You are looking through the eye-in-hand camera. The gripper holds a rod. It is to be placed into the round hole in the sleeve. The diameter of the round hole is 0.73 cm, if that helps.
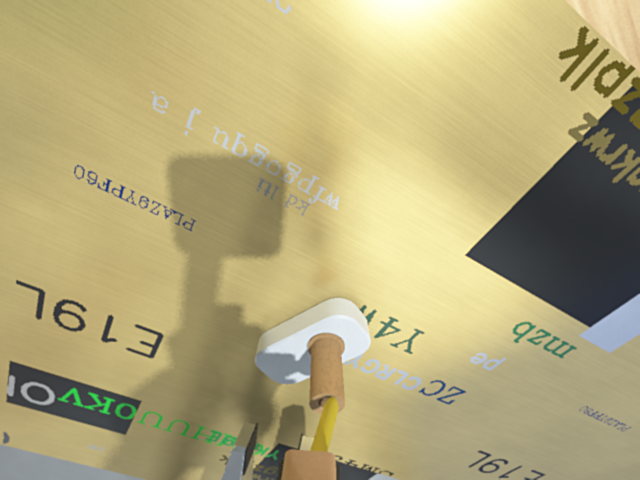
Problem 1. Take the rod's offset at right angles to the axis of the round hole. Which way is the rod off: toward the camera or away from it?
Toward the camera, 4 mm.

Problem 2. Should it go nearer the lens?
No

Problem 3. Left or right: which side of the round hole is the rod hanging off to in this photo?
right

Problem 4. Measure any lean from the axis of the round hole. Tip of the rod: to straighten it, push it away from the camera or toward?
Toward

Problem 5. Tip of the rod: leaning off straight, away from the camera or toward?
Away

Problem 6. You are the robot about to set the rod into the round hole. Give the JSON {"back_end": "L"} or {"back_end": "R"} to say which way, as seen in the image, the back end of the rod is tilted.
{"back_end": "L"}

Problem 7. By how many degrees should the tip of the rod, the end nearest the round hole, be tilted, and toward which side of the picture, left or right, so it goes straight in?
15° to the left

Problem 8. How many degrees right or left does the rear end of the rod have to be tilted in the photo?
15° right.
